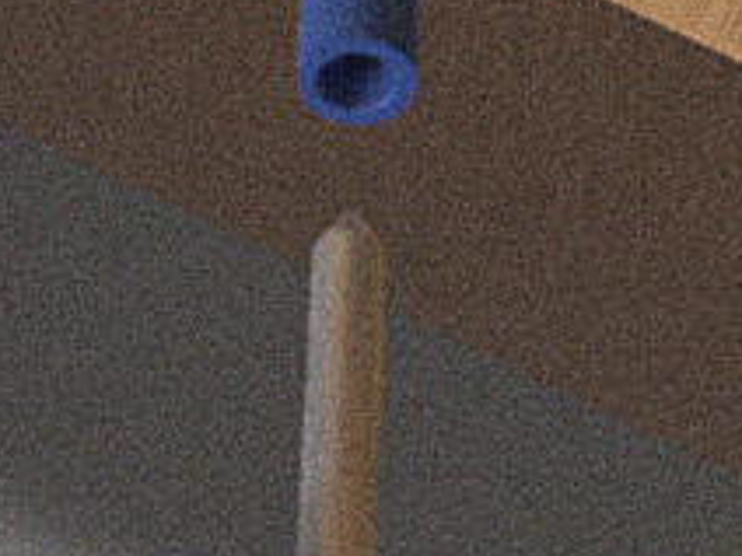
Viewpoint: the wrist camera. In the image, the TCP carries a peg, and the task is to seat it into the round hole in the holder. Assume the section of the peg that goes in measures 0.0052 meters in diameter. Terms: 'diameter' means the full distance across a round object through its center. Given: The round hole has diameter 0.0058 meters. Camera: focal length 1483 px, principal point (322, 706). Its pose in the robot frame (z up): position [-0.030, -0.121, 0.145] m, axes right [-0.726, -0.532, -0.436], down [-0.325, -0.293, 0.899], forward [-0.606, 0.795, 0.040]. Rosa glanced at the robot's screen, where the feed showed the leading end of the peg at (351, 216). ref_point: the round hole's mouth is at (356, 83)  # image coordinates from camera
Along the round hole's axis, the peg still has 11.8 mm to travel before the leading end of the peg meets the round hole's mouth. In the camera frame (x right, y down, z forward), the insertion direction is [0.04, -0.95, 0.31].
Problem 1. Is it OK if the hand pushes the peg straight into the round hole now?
Yes. It's lined up and straight, so guide it straight in.
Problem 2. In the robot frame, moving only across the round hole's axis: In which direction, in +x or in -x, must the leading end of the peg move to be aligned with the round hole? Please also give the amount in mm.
-x, 0.1 mm
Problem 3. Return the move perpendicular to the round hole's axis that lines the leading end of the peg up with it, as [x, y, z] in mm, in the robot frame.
[-0.1, 0.1, 0.0]
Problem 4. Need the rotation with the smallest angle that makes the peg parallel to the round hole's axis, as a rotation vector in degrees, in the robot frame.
[0, 0, 0]
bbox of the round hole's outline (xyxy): [317, 54, 395, 110]
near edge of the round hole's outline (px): (357, 54)
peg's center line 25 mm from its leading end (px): (338, 533)
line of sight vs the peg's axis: 53.3°
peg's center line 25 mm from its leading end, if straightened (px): (338, 533)
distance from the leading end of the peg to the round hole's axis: 0.1 mm
